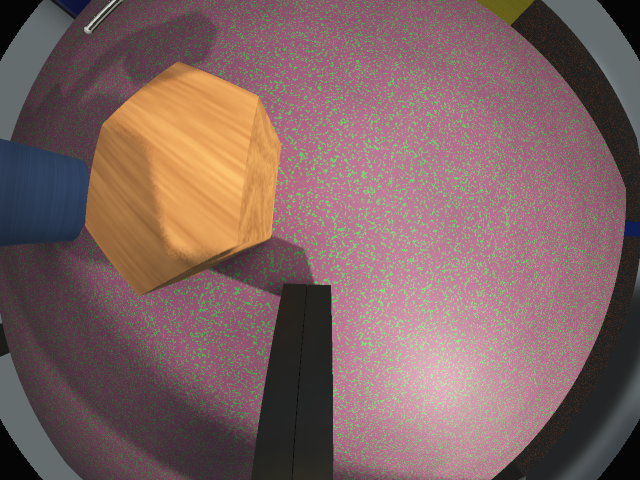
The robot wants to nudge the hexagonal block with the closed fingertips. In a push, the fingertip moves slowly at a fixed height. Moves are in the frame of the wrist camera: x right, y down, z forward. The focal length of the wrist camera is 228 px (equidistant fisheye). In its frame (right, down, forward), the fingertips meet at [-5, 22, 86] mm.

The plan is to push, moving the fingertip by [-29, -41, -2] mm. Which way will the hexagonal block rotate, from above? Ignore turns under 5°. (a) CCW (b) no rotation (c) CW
a
